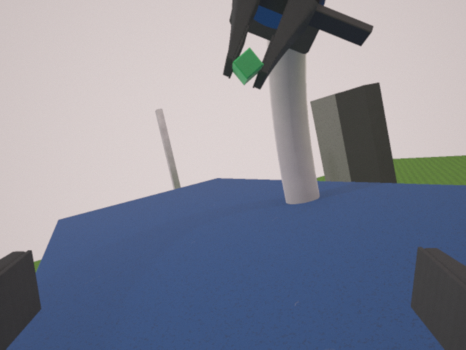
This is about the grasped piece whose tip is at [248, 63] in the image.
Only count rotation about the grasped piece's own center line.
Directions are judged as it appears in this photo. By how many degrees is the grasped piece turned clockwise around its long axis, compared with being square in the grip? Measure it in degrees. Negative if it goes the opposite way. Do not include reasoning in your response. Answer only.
28
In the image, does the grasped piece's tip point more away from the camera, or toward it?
toward
